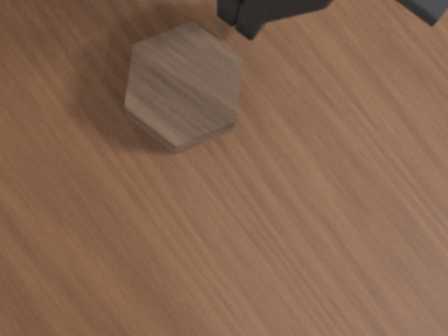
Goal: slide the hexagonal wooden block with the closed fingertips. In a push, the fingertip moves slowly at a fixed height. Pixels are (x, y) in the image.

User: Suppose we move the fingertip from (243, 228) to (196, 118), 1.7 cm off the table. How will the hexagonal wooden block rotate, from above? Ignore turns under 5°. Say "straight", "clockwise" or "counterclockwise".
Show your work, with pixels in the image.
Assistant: In the image, it goes mostly up.
The center of mass is at (184, 89).
The push's line passes through the center of mass.
Pushing up, through the center of mass, slides it with almost no turn.
Answer: straight
